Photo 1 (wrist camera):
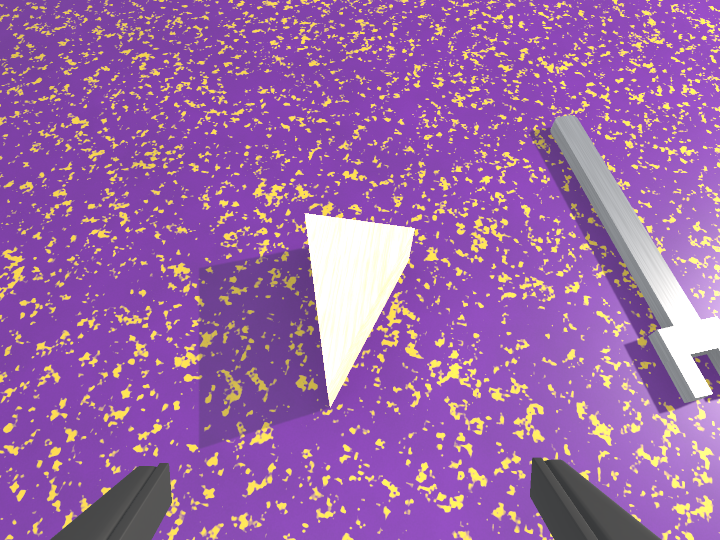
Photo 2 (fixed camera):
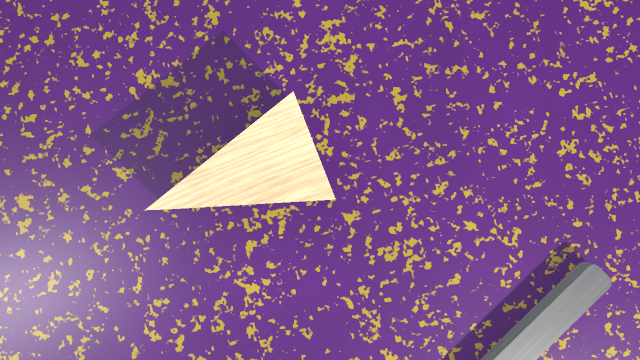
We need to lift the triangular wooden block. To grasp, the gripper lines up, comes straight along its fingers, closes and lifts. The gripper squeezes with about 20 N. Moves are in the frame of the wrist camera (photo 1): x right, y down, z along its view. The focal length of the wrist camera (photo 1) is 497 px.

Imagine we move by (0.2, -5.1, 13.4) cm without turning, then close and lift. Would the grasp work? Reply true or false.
true

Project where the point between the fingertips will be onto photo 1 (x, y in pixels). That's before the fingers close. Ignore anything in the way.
(360, 262)

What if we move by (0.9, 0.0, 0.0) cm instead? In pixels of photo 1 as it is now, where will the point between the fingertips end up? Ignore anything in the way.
(392, 479)

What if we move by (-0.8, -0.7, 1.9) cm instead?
(323, 423)
